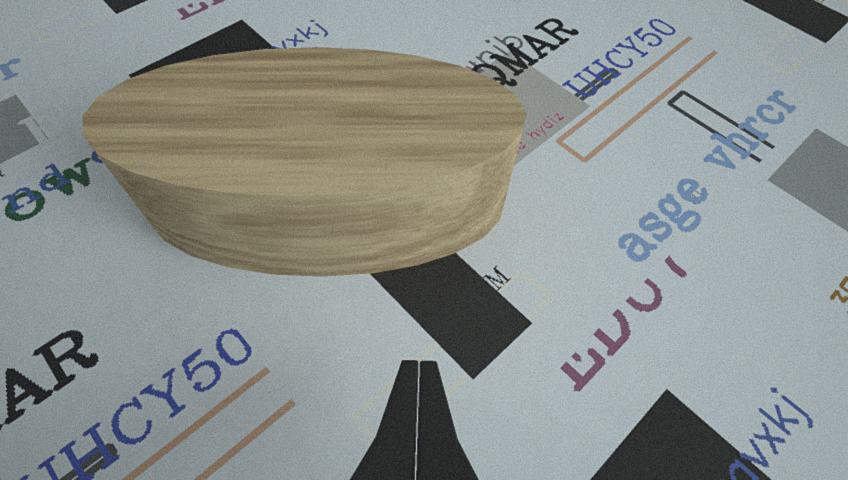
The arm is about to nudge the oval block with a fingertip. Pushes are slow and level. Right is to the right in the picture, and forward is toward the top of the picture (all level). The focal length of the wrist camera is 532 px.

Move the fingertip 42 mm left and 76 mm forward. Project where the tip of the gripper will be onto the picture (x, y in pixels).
(269, 106)

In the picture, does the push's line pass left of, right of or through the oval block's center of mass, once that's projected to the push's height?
Left of it

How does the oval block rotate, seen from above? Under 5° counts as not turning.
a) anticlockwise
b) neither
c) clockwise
c
